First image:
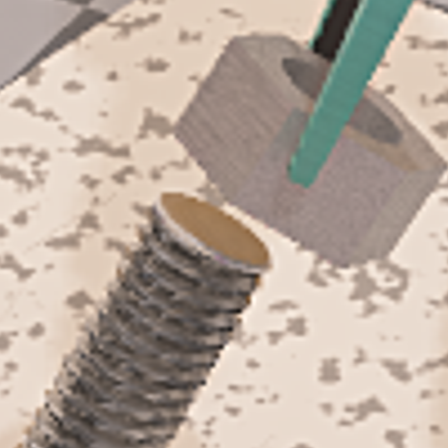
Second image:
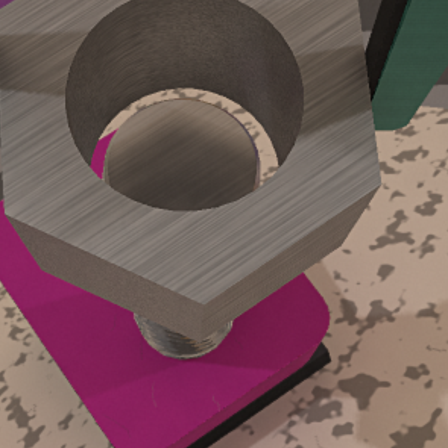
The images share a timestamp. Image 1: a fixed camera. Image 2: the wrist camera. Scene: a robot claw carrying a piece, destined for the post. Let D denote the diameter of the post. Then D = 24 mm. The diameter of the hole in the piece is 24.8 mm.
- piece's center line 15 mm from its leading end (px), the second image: (184, 122)
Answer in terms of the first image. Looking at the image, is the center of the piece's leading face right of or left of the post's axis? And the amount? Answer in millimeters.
6.8 mm right
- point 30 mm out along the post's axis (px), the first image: (297, 81)
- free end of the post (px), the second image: (182, 166)
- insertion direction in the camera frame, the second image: [0.00, 0.22, 0.98]
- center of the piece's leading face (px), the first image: (278, 196)
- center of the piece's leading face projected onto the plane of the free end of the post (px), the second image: (184, 210)
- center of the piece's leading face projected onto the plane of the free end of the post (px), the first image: (250, 245)
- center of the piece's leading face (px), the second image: (184, 176)
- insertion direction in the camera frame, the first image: [-0.46, 0.87, 0.17]
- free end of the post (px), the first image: (215, 227)
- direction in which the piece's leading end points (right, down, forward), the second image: [-0.01, 0.14, 0.99]
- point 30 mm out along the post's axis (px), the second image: (180, 29)
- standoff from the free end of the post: 10.2 mm
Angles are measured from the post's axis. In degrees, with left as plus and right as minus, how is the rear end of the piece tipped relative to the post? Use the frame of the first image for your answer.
-4.0°
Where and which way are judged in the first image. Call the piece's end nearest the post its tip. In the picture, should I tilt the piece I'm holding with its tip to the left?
No
